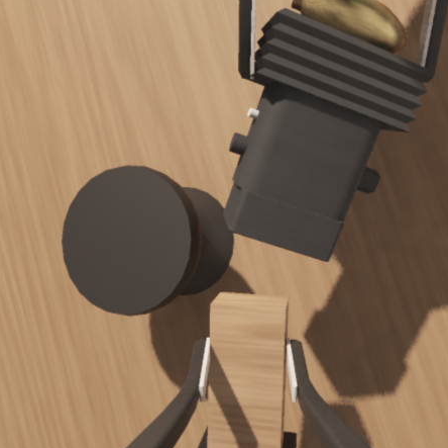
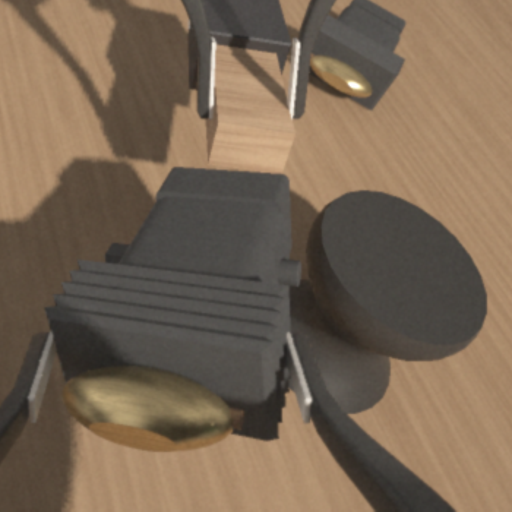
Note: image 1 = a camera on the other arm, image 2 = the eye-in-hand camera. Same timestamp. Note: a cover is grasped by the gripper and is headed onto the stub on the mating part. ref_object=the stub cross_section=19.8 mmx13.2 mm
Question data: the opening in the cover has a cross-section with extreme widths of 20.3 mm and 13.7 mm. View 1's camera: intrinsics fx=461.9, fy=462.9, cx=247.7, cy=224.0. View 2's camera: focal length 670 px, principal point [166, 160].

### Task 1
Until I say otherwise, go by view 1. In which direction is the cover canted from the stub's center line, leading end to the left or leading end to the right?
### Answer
left
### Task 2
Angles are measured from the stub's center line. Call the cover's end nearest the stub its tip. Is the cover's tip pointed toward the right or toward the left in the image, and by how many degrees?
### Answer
Toward the left, 18°
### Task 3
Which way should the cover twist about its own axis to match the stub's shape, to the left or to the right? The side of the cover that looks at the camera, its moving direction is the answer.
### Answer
left
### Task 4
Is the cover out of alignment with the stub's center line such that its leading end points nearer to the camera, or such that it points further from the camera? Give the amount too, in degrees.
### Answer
further, 4°
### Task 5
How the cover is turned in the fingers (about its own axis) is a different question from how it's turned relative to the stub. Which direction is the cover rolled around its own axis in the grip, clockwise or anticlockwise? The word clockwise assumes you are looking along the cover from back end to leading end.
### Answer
anticlockwise
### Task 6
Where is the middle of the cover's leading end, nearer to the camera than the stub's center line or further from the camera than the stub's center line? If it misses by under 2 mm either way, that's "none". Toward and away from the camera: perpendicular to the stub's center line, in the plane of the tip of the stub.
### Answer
further
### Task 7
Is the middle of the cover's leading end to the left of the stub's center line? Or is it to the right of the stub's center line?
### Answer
right
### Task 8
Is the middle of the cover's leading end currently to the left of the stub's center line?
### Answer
no
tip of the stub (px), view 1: [251, 300]
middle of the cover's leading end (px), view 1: [272, 236]
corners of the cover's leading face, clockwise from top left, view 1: [222, 213], [309, 241], [330, 263], [228, 231]
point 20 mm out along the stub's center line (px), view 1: [253, 227]
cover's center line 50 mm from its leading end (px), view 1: [338, 60]
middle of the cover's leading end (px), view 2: [231, 208]
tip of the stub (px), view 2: [250, 149]
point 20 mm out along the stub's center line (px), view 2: [258, 200]
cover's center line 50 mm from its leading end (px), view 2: [164, 362]
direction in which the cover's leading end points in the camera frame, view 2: [0.32, -0.50, 0.80]
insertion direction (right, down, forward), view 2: [0.01, -0.61, 0.80]
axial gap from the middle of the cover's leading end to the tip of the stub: 17 mm
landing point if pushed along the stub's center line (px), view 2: [227, 165]
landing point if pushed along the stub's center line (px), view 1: [270, 295]
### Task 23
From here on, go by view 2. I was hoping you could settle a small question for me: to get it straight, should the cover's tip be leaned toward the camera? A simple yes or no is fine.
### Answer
Yes
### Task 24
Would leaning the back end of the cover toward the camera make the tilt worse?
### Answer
Yes
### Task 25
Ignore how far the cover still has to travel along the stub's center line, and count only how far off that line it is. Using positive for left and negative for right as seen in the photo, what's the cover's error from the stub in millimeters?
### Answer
+6 mm
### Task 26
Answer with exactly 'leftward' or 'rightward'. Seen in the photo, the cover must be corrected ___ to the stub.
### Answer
rightward
